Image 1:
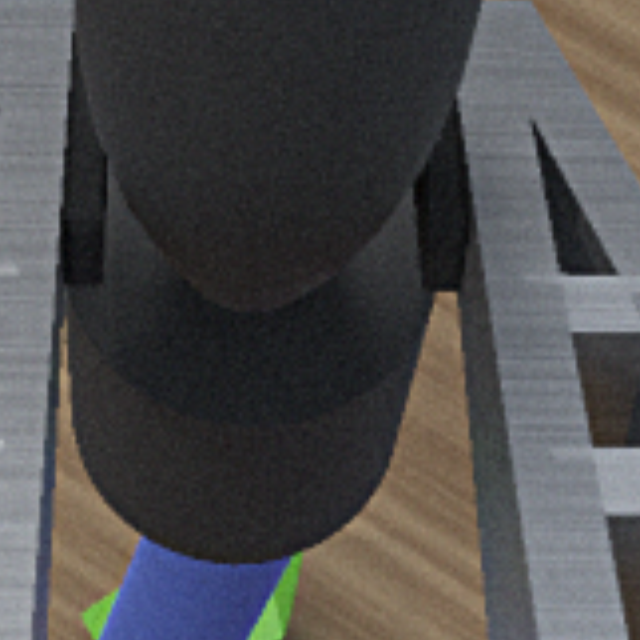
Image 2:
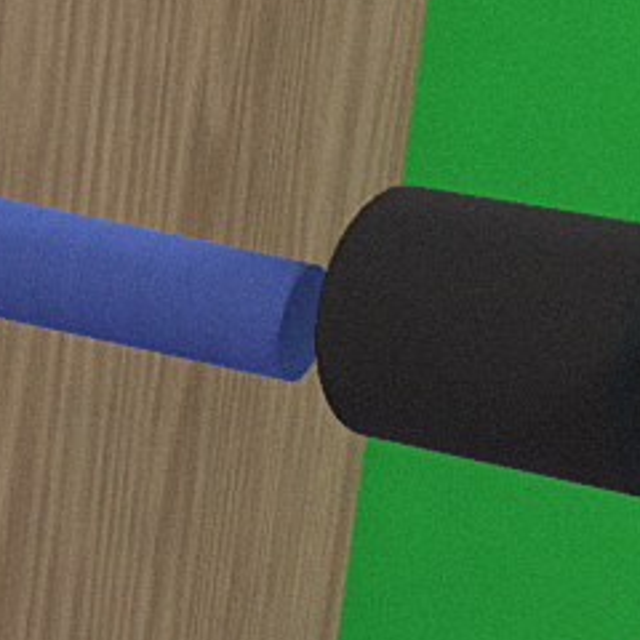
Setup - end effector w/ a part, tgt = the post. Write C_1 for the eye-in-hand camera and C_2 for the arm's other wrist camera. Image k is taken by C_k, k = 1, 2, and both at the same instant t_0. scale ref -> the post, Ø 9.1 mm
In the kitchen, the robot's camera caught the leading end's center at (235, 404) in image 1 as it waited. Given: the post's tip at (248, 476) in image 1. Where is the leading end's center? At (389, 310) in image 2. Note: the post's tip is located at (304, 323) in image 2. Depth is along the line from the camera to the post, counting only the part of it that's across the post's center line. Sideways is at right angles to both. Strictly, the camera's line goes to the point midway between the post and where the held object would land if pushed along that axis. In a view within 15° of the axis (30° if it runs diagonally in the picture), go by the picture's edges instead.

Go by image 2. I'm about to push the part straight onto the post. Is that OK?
Not yet. Swing the part's tail end 14° away from the viewer, pivoting on its leading end. Move the part 2.3 mm toward the bottom of the picture and 0.9 mm away from the viewer. Then guide it straight on.

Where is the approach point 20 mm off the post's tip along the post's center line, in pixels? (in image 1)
(330, 304)

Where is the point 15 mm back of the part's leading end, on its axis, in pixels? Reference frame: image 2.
(568, 344)

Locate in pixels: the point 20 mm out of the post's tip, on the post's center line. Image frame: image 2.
(559, 378)

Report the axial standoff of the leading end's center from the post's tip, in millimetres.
6.5 mm

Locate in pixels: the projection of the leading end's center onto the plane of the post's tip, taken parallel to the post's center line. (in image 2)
(307, 292)

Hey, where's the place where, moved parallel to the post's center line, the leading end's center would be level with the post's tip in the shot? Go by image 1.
(212, 457)
